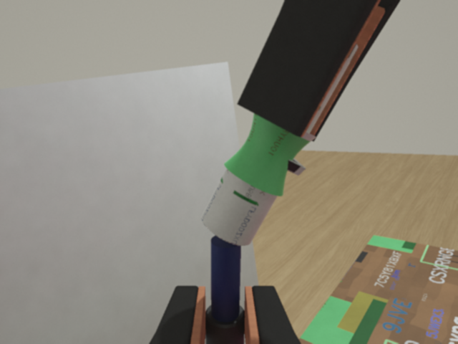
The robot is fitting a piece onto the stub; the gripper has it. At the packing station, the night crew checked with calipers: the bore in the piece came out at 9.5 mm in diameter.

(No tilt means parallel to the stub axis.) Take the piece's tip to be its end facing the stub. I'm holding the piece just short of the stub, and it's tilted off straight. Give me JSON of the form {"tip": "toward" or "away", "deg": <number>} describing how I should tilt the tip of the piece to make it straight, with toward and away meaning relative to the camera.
{"tip": "away", "deg": 2}
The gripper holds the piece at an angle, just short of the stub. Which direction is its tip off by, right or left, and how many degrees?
Left, 26 degrees
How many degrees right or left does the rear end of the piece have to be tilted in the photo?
26° left.
